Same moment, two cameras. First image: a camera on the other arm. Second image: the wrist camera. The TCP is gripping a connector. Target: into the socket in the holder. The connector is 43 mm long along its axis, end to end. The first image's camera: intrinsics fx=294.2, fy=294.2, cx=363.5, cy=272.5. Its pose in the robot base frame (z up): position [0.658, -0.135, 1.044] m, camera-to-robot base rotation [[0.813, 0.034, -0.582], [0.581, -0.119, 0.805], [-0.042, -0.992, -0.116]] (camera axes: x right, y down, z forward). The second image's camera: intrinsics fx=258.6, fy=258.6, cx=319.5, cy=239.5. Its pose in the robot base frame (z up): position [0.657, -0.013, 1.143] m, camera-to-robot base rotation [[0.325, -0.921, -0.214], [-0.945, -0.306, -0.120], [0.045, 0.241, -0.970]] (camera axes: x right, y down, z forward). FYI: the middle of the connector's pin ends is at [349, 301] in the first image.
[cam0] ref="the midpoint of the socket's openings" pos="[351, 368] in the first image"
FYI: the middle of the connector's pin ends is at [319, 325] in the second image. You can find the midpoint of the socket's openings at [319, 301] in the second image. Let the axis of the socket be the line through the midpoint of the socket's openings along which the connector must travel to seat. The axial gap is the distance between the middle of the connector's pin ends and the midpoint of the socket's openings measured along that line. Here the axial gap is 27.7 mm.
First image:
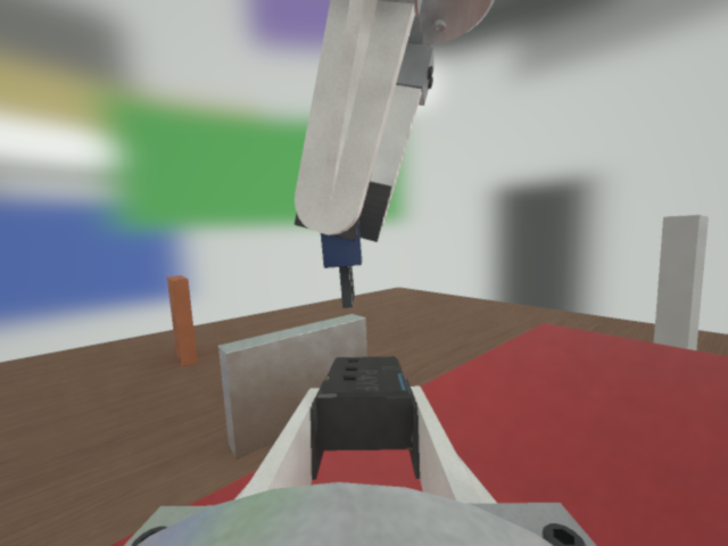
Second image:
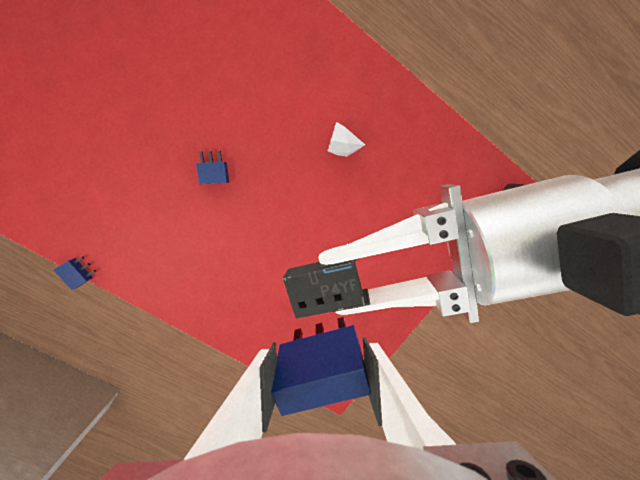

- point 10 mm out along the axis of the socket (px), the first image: [350, 344]
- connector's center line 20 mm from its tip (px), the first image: [344, 252]
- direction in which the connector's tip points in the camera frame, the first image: [0.09, 0.99, 0.07]
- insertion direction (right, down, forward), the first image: [0.03, 1.00, -0.03]
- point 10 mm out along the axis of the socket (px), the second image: [318, 310]
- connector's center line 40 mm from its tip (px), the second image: [321, 388]
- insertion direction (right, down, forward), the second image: [0.10, -0.27, 0.96]
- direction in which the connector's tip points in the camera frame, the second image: [-0.01, -0.30, 0.96]
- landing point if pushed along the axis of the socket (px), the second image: [324, 300]
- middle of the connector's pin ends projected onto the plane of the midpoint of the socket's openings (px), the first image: [351, 370]
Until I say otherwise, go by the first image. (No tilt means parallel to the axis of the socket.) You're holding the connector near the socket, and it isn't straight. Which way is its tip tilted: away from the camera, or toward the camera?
away
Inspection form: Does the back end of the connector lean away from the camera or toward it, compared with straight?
The back end leans 6° toward the camera.
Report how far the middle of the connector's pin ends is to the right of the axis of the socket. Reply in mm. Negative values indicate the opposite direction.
0.0
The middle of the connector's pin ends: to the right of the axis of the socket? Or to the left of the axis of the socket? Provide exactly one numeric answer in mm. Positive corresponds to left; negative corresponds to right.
0.0
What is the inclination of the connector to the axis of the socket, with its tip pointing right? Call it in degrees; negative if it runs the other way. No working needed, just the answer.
4
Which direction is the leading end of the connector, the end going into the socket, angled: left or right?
right
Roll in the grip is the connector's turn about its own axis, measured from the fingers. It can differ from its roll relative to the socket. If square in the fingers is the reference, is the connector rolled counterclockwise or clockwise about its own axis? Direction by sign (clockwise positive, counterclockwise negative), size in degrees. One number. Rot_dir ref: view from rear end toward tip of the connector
-13
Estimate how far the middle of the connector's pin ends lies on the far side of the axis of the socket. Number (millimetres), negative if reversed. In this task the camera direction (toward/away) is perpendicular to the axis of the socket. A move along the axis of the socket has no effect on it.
-3.0
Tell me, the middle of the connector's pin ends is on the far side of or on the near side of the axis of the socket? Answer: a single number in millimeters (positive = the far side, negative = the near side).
-3.0
